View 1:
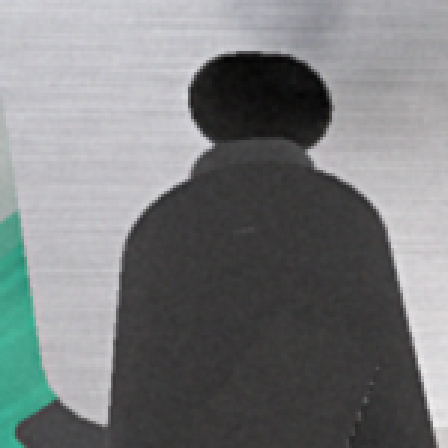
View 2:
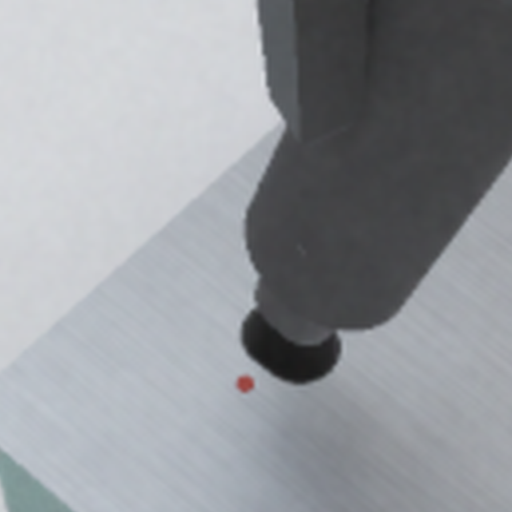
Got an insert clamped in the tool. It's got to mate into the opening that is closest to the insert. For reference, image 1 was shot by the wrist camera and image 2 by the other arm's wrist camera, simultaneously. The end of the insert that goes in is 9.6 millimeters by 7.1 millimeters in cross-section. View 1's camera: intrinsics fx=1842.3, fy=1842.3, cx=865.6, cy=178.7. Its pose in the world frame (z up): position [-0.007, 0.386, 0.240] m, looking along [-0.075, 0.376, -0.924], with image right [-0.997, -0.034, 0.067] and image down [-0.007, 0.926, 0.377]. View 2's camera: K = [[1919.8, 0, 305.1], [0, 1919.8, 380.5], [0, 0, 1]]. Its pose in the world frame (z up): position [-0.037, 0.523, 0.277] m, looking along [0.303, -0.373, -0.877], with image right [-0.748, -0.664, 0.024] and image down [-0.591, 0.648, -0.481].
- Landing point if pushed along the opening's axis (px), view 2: [293, 363]
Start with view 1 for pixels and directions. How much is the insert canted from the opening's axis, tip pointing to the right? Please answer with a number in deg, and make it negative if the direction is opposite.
-15
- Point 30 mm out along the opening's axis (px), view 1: [157, 252]
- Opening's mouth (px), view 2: [290, 340]
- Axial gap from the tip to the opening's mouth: 1.21 cm
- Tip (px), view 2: [295, 306]
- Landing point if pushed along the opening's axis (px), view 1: [287, 126]
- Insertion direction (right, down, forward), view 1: [-0.07, -0.38, 0.92]
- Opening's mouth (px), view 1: [260, 104]
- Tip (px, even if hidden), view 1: [253, 180]
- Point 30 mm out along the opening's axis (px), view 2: [295, 188]
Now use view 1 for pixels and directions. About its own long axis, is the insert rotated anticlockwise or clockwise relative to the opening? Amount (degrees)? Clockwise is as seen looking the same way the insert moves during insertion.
1° anticlockwise
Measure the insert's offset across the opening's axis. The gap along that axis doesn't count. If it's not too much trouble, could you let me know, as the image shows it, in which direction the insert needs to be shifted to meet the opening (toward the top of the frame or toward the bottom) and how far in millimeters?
Toward the top of the frame, 2.0 mm
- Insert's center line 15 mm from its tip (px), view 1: [258, 256]
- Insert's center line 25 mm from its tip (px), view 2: [351, 212]
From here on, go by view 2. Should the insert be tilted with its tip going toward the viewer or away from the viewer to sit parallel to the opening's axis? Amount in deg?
9° toward
